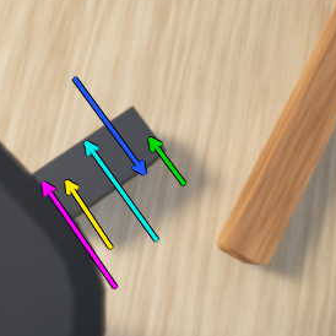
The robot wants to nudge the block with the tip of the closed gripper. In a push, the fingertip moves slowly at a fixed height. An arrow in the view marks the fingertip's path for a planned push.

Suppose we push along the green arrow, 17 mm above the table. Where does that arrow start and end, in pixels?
From (183, 183) to (150, 139)

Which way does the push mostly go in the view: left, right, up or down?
up

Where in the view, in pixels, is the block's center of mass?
(95, 169)

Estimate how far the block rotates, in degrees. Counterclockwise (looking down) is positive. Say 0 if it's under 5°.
26
